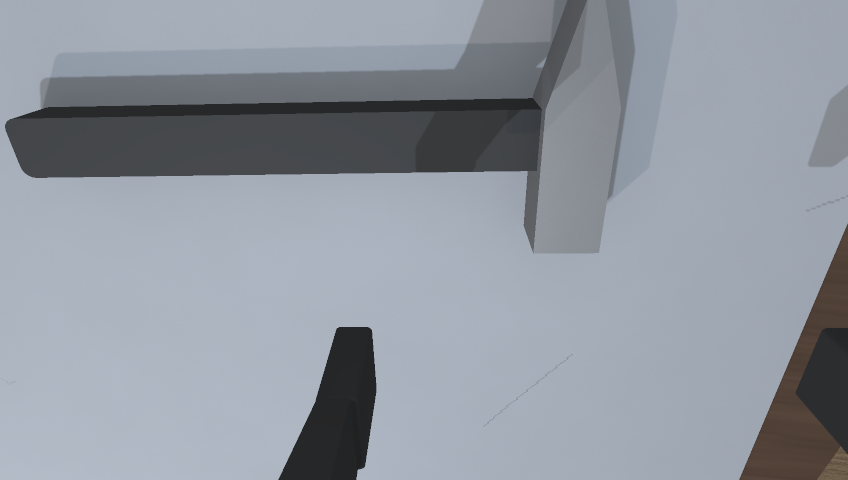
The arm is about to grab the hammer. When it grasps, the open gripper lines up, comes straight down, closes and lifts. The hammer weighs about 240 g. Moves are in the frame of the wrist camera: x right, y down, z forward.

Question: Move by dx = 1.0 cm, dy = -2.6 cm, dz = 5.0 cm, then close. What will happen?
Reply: It's held firmly, and lifts cleanly.

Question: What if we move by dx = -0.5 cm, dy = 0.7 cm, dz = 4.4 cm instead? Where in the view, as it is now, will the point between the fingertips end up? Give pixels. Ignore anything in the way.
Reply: [530, 349]

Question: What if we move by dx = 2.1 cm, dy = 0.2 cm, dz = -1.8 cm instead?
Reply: [716, 390]

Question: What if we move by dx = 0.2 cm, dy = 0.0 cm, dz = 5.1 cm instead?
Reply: [546, 325]

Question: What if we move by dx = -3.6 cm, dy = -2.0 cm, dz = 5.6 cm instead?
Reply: [434, 267]

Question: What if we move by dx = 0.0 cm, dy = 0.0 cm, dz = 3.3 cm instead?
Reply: [553, 335]
